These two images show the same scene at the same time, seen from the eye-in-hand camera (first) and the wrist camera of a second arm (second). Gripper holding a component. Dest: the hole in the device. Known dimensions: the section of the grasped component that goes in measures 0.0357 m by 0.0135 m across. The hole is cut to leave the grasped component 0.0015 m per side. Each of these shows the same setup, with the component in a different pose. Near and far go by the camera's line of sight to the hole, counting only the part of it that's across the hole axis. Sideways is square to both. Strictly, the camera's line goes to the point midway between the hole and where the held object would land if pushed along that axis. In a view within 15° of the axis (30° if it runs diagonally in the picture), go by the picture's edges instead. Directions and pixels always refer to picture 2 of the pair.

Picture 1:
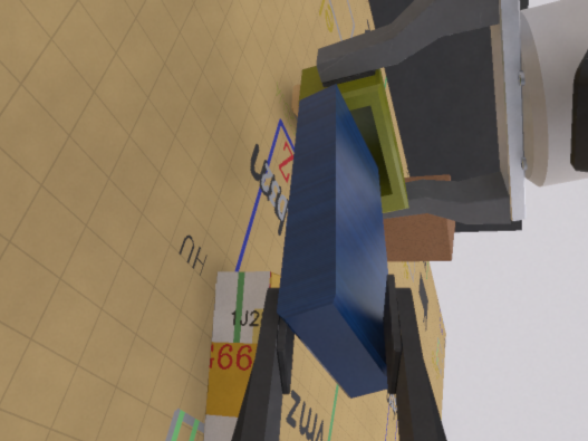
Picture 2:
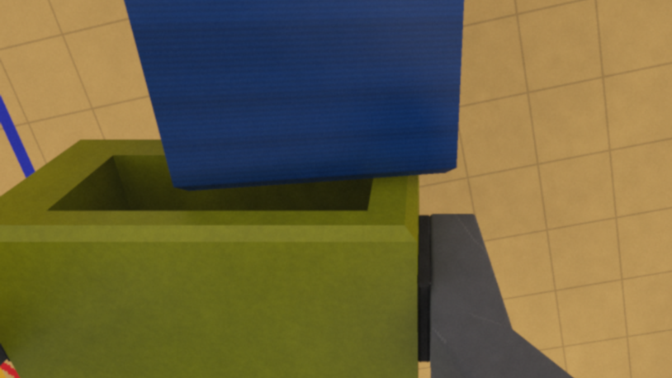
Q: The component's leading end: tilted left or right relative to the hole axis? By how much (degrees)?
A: 0°
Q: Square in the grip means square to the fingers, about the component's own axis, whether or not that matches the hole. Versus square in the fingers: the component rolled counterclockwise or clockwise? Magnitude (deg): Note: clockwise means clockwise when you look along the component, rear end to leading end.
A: 25° counterclockwise
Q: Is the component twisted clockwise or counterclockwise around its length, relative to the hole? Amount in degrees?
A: 10° counterclockwise
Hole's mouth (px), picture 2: [227, 180]
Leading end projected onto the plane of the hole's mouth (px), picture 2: [320, 166]

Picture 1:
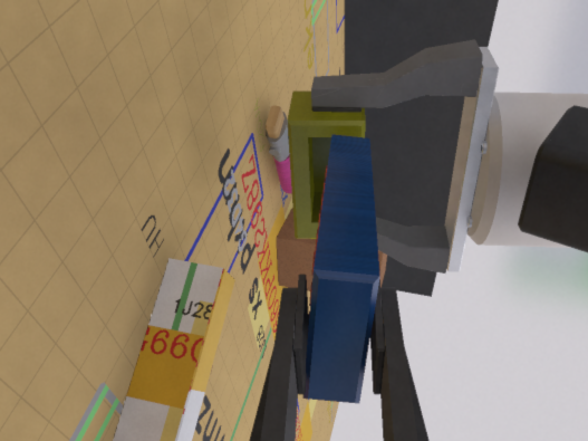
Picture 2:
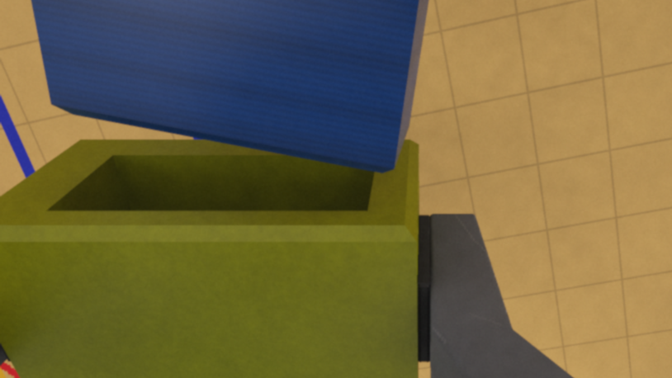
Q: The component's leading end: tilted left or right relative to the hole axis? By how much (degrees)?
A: 9° left
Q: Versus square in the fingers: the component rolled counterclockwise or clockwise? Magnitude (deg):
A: 6° clockwise
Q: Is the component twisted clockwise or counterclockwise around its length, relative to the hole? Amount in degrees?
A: 5° clockwise
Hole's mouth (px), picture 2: [227, 180]
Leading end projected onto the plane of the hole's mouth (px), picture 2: [260, 201]

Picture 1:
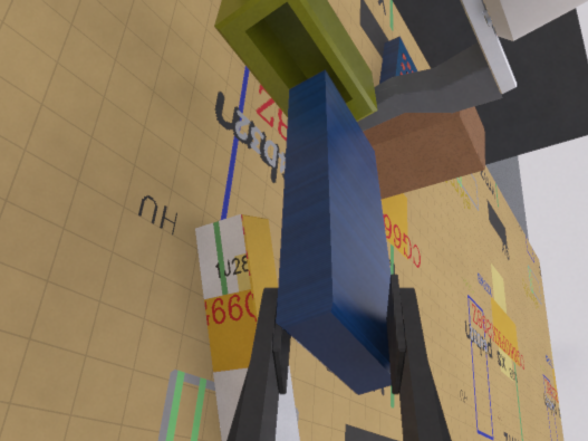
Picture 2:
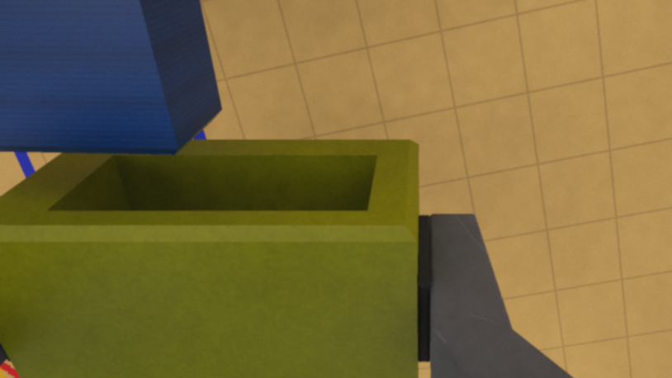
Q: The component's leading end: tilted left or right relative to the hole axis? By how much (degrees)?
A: 0°
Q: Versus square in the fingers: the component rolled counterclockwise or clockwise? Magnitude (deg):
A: 29° counterclockwise
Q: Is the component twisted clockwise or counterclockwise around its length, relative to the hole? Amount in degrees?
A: 3° clockwise
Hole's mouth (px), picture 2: [227, 180]
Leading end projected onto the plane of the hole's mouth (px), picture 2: [83, 181]
